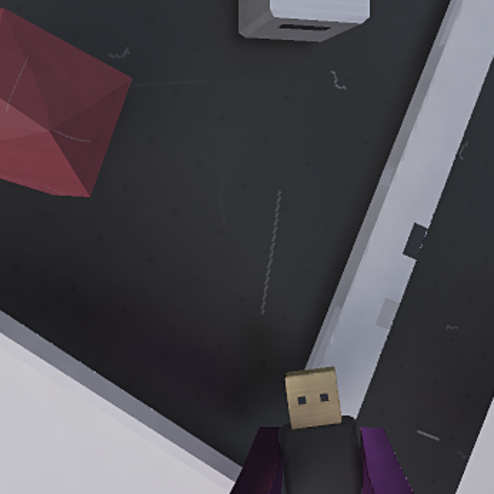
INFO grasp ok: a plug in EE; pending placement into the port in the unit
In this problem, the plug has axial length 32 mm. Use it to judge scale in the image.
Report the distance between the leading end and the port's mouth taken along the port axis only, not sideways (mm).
83 mm

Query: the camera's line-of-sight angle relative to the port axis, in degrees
79°

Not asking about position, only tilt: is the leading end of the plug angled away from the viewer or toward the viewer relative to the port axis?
Away

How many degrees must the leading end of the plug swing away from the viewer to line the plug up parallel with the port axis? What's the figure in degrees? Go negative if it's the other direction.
-8

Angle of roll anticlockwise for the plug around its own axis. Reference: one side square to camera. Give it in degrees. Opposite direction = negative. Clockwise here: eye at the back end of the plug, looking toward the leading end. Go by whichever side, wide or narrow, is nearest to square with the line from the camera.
+3

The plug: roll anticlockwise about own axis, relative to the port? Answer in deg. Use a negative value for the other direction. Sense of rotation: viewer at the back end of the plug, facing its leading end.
+22

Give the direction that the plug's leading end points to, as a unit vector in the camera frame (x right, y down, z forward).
[-0.14, -0.98, 0.13]

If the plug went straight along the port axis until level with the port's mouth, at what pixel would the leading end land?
(307,25)

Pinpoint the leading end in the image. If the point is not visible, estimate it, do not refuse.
(310,371)

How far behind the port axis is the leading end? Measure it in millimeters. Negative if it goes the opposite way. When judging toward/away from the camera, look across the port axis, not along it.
-2

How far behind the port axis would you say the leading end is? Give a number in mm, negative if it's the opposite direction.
-2

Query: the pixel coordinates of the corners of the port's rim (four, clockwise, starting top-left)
(276,27), (282,23), (331,27), (324,31)

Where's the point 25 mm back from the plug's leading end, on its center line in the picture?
(324,481)

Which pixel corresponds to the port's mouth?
(304,27)

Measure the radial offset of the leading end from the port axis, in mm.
2 mm
